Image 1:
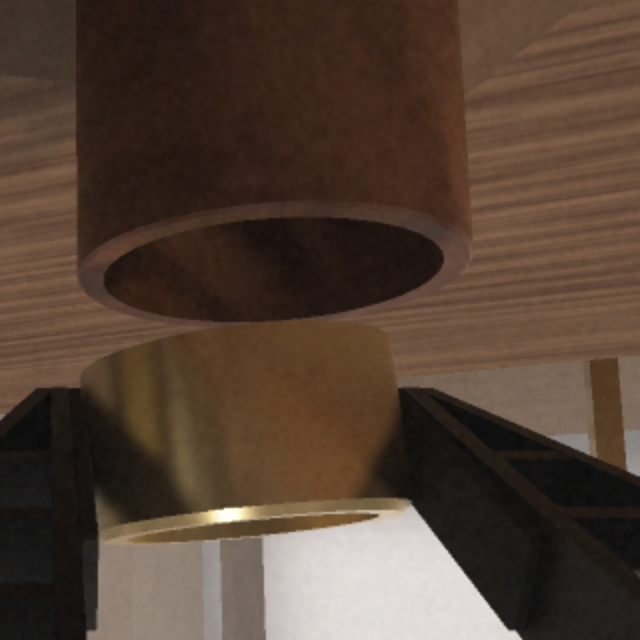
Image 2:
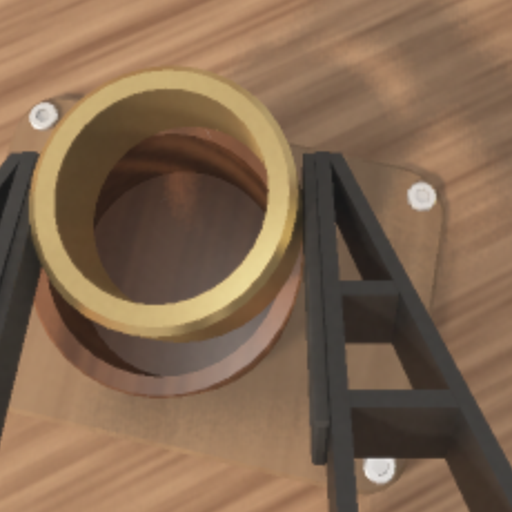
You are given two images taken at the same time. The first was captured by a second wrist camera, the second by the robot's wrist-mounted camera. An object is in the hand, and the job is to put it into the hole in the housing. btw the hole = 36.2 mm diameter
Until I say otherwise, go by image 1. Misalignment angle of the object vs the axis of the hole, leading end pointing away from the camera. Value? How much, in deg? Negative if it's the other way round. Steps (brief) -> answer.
If it were straight, the object would be seen about 77° from end-on
It's seen about 78° from end-on
Its back end leans 78 - 77 = 1° further from the camera, so its leading end points nearer to the camera
So: -1
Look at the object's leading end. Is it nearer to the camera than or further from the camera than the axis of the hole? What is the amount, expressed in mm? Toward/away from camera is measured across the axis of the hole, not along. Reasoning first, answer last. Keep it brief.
Leading end at (231, 363), hole at (268, 277)
Gap along the axis ≈ 8.9 mm
Pushed straight in, it lands at (229, 286)
Its miss has a component of 6.8 px further from the camera
Scale that way ≈ 2.72 px/mm
Offset = 6.8 / 2.72 = 2.5 mm
So: 2.5 mm further
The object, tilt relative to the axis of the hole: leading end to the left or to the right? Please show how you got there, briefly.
Leading end at (231, 363)
10 mm back along its center line: (241, 452)
If it were straight, that would be at (234, 452)
The difference has a component of 7.8 px to the right
At about 9.24 px/mm, that's 7.8 / 9.24 = 0.8 mm
Its back end leans asin(0.8 / 10) = 5° that way, so its leading end points to the left
So: left
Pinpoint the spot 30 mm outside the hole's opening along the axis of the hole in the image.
(277, 551)
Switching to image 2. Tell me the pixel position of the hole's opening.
(165, 249)
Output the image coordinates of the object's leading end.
(186, 217)
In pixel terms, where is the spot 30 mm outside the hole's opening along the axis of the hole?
(139, 215)
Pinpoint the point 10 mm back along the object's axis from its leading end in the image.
(173, 204)
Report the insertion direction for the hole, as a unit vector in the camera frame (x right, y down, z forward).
[0.00, 0.35, 0.94]
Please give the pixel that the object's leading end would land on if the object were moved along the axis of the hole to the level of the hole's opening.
(191, 227)
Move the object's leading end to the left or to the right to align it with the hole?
left
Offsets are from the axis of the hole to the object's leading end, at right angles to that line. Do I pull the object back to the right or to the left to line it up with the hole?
left
